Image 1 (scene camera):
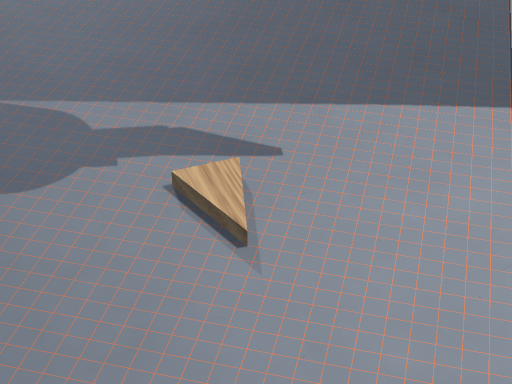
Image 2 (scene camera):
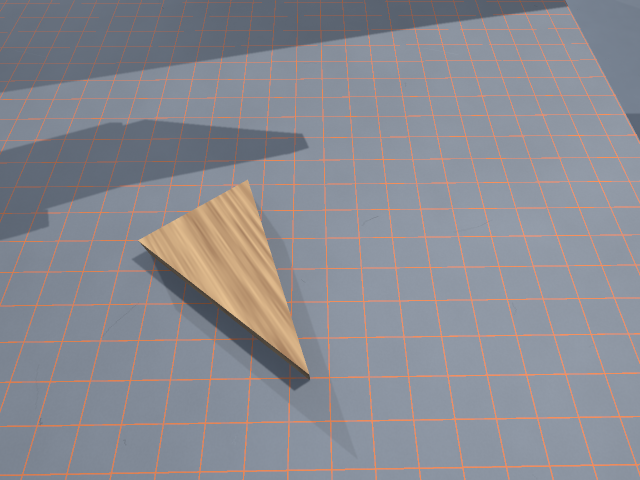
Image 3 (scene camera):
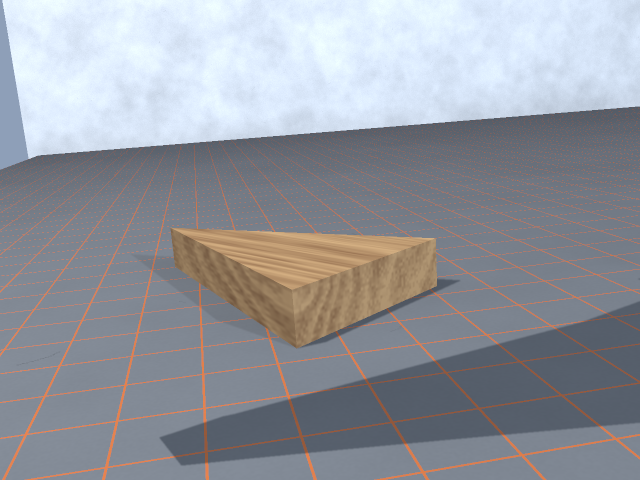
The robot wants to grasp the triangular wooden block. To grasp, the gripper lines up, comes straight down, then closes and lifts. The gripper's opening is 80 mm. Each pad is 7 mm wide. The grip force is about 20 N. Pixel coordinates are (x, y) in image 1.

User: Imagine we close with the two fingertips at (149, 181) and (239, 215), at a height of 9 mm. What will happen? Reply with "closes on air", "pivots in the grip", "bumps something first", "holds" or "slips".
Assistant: bumps something first
